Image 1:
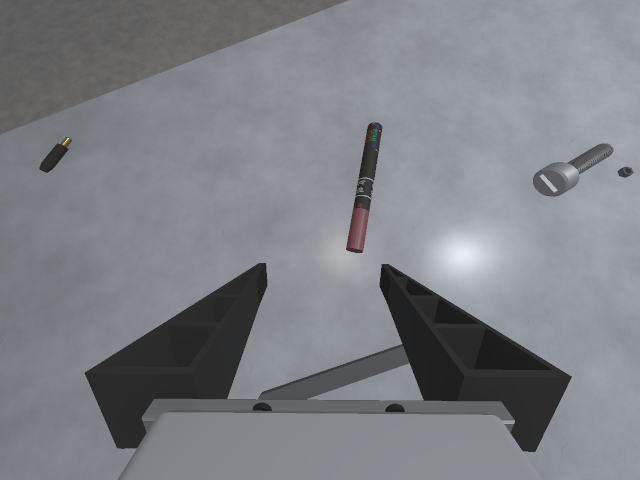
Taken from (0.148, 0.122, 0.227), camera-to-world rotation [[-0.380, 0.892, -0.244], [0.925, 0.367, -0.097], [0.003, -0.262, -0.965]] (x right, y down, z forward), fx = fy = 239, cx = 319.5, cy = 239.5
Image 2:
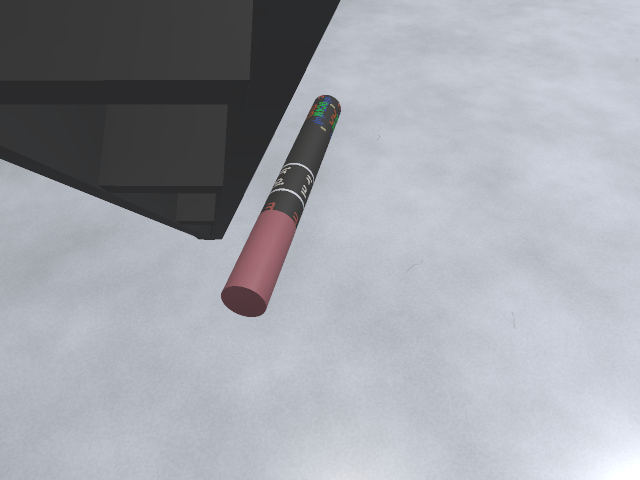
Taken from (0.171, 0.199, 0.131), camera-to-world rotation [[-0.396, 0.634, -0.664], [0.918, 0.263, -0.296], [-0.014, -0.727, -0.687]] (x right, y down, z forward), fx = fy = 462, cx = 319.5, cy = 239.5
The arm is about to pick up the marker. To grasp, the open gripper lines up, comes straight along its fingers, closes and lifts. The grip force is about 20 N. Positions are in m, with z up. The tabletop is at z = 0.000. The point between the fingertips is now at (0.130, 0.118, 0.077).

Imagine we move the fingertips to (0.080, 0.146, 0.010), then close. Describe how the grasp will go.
It's held firmly, and lifts cleanly.
